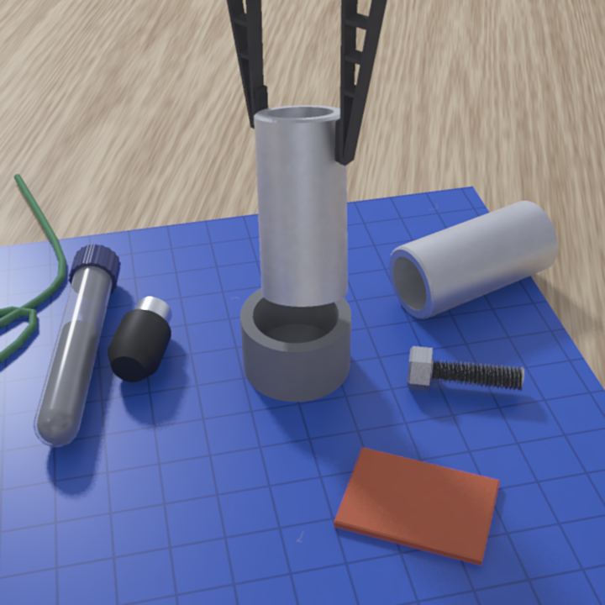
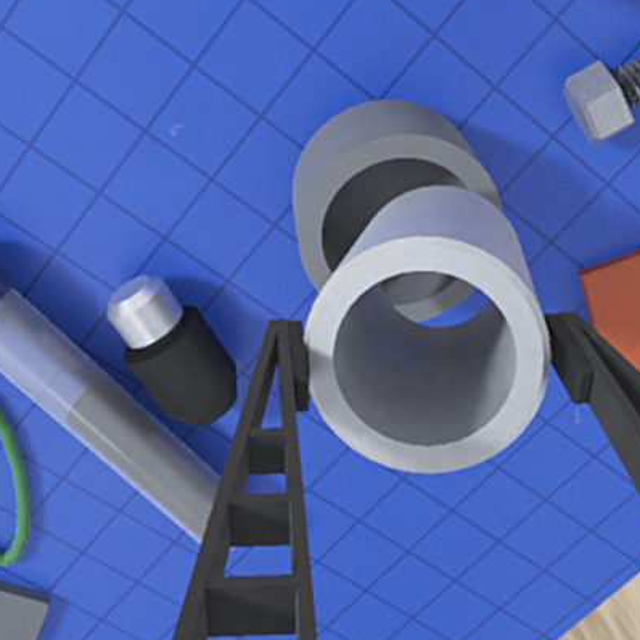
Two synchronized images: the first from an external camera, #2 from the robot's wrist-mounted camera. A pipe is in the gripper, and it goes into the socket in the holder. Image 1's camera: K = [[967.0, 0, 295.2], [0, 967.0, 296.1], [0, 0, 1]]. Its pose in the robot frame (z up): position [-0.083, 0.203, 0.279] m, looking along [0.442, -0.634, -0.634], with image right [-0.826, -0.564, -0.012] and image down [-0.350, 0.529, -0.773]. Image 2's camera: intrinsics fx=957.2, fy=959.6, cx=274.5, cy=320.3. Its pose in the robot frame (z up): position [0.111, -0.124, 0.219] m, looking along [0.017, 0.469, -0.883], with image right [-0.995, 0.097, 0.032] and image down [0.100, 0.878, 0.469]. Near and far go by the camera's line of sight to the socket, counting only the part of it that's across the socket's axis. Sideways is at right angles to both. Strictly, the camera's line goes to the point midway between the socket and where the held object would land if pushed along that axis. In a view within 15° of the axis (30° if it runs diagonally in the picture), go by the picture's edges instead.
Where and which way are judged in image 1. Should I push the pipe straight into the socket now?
Not yet. Swing the pipe's tail end 19° to the near side, pivoting on its tip. Move the pipe 4 mm left and 4 mm to the far side. Then slide it straight in.
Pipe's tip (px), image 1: (304, 291)
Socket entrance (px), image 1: (295, 314)
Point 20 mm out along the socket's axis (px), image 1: (295, 275)
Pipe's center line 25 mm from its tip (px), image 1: (303, 229)
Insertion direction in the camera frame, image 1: [0.01, 0.77, 0.63]
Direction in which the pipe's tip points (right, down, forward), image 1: [0.03, 0.94, 0.34]
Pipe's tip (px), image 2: (438, 268)
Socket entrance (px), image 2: (400, 234)
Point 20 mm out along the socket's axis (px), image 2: (415, 273)
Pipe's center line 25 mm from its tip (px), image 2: (434, 293)
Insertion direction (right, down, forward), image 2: [-0.03, -0.47, 0.88]
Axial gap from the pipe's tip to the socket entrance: 15 mm
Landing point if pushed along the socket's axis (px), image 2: (425, 238)
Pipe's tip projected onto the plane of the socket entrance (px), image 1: (304, 321)
